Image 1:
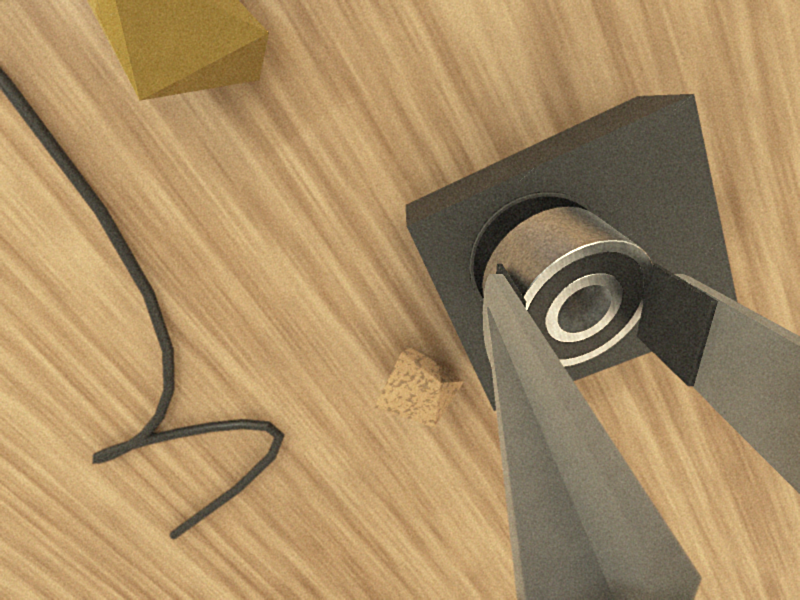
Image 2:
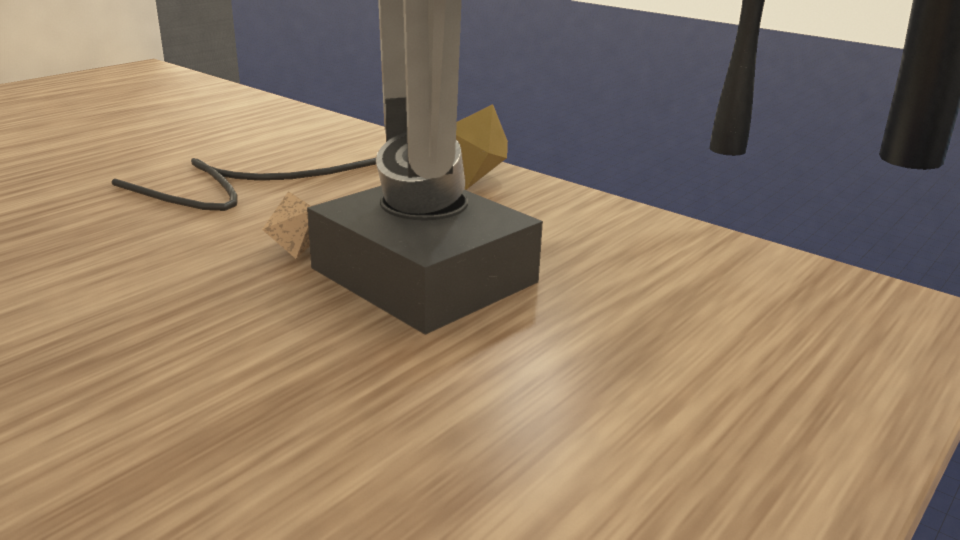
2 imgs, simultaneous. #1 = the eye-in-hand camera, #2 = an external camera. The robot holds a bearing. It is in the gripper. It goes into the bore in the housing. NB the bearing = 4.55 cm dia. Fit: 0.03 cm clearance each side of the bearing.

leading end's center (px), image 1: [547, 271]
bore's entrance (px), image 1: [540, 263]
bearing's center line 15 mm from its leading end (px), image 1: [571, 296]
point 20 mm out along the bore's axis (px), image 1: [558, 283]
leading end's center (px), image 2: [424, 186]
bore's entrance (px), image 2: [424, 199]
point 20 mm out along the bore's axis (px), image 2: [424, 165]
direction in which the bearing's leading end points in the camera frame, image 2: [0.10, 0.70, 0.70]
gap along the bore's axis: 0.76 cm
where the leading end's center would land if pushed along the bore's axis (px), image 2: [424, 199]
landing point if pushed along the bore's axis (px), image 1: [540, 263]
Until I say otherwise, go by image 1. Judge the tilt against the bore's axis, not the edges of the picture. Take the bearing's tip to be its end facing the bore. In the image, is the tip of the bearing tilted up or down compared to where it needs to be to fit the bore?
up
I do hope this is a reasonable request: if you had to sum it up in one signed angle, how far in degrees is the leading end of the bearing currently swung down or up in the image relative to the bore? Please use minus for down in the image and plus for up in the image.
+12°
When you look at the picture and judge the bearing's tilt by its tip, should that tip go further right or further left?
The tip should go further right.
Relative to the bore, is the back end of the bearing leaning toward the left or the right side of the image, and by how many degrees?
Toward the right side, 14 degrees
